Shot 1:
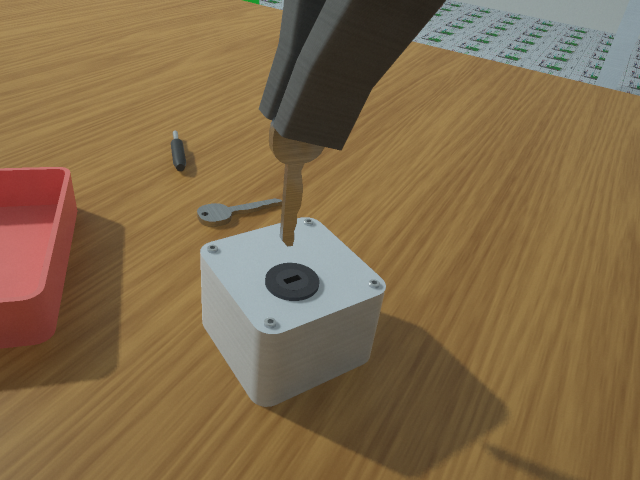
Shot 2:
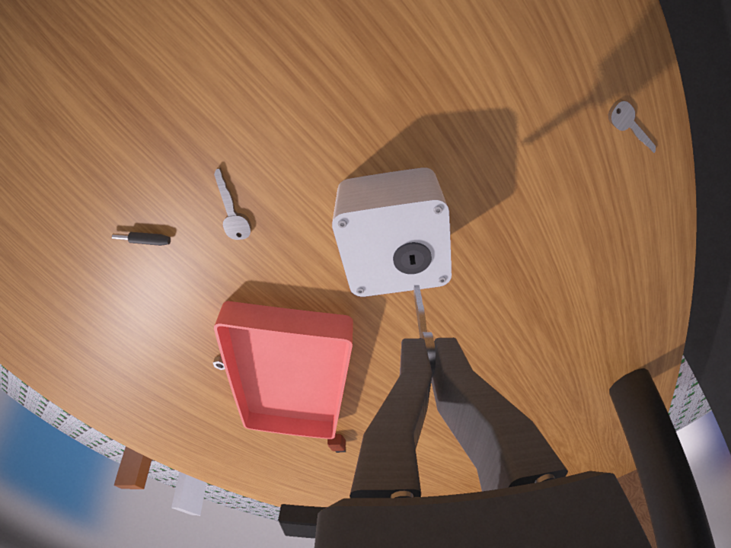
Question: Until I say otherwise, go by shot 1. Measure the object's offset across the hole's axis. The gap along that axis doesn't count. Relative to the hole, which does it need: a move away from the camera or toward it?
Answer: away
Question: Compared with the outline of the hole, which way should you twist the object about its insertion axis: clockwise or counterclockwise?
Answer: Twist it counterclockwise.
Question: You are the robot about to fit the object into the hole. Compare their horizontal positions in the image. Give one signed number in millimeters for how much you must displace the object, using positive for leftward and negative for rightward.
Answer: -2.5 mm
